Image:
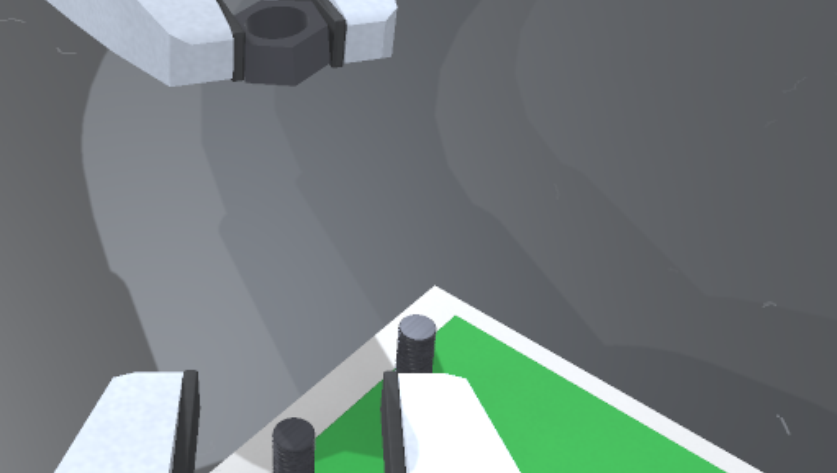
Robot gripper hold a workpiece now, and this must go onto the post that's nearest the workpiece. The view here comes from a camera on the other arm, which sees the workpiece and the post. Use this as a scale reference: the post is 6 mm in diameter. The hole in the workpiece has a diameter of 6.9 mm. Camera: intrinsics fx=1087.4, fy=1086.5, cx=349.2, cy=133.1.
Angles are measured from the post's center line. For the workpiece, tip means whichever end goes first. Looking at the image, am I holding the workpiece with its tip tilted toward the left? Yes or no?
No
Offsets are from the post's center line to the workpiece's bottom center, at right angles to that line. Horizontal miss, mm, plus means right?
-1.6 mm
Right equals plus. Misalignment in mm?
-1.6 mm
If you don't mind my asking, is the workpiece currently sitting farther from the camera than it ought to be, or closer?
farther
